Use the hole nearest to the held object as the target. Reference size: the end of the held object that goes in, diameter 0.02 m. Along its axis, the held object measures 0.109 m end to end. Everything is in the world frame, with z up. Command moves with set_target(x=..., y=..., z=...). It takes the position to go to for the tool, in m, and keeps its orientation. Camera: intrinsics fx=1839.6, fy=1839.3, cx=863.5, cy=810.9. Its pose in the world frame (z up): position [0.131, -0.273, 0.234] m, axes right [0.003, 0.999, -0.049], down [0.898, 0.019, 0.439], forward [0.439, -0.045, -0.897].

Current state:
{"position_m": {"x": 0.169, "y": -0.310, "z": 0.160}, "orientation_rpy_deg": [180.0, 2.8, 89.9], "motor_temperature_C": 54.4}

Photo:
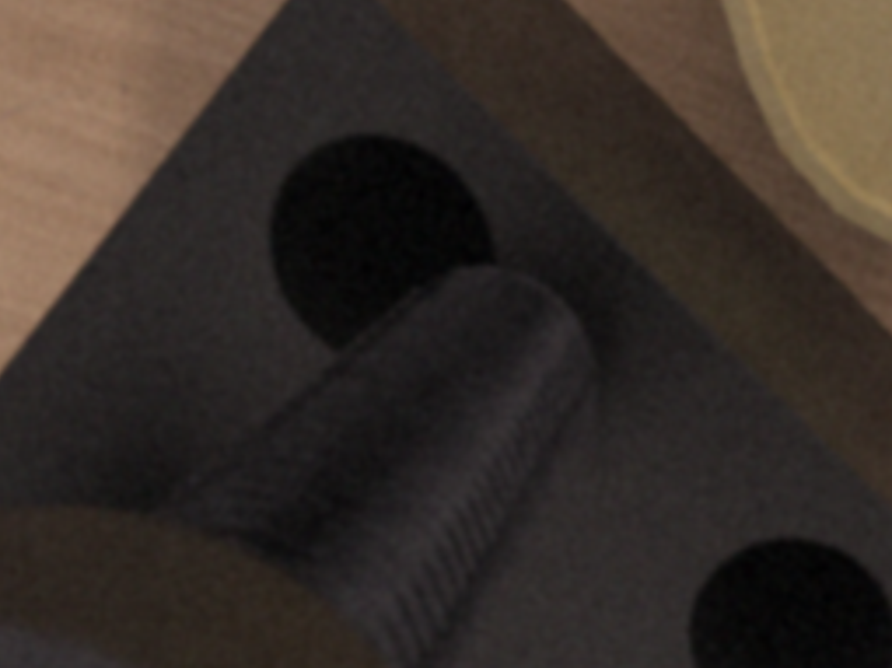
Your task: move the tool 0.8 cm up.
set_target(x=0.169, y=-0.310, z=0.168)
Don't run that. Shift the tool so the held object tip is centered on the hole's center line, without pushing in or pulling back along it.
set_target(x=0.159, y=-0.319, z=0.160)
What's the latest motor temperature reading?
54.4 C
